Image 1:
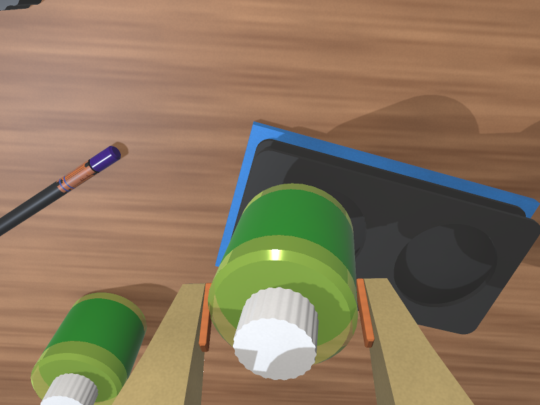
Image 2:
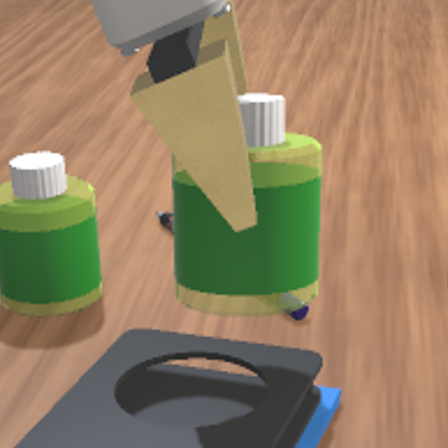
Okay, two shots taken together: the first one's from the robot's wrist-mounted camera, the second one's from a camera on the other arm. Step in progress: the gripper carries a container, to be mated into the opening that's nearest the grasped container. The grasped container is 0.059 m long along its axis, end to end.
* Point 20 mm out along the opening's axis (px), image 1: (317, 260)
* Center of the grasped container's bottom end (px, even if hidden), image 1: (295, 232)
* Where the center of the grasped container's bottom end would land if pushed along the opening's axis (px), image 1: (293, 202)
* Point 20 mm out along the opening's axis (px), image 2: (188, 329)
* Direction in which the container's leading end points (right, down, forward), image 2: [0.04, 0.92, 0.39]

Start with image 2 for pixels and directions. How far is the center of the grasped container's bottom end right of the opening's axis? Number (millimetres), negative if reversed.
17.8

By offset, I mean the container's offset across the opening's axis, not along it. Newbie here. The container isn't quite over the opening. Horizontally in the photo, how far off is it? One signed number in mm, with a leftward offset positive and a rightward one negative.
-17.8 mm

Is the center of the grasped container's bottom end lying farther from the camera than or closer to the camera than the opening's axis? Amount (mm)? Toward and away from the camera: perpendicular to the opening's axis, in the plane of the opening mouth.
Farther, 8.2 mm

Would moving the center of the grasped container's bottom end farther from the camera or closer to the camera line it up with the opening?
Closer
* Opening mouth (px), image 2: (190, 387)
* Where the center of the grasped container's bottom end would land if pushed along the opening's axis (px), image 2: (247, 373)
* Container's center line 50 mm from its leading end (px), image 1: (278, 326)
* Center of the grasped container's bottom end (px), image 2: (246, 298)

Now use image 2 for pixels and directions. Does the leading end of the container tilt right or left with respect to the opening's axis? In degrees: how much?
Left, 1°
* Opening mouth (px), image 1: (313, 235)

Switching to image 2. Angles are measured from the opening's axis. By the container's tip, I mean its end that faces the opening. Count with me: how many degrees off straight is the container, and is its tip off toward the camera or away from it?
8 degrees, toward the camera.

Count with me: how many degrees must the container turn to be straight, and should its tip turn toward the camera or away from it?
8 degrees, away from the camera.
